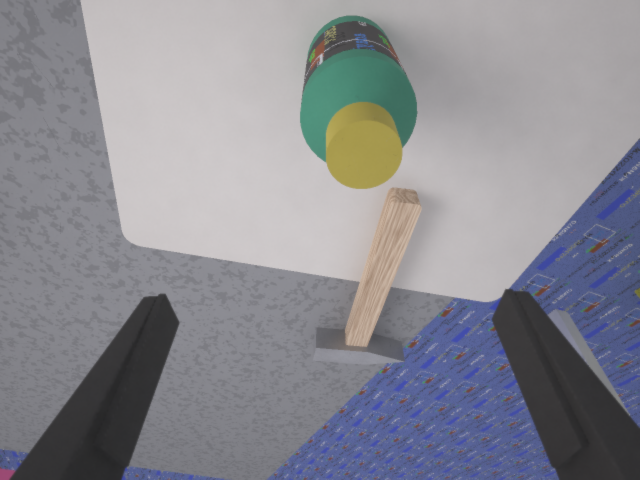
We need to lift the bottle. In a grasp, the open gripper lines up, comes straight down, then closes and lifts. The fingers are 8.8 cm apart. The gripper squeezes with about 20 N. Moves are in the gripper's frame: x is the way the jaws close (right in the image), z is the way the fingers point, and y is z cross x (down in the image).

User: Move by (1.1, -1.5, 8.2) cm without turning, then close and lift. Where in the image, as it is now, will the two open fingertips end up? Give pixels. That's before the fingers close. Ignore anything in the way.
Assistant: (251, 126) and (466, 119)

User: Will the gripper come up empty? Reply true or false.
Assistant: false
